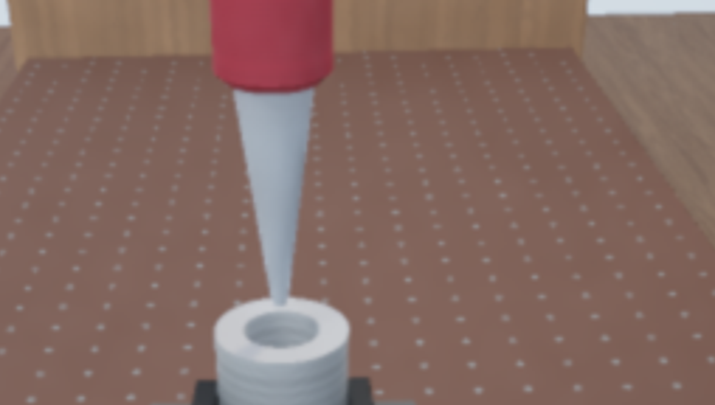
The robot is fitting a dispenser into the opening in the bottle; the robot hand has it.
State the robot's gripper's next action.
It's lined up and straight, so guide it straight in.

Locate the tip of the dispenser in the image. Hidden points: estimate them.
(279,303)

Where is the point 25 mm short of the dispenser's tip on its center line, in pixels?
(272,46)

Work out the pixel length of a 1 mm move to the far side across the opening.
4.8

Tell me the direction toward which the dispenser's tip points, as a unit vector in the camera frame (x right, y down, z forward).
[0.01, 0.83, 0.56]

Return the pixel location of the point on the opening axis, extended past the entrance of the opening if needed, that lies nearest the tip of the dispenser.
(281,302)

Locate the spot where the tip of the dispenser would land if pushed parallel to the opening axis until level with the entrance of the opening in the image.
(280,330)

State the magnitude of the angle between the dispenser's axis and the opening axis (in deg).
0°
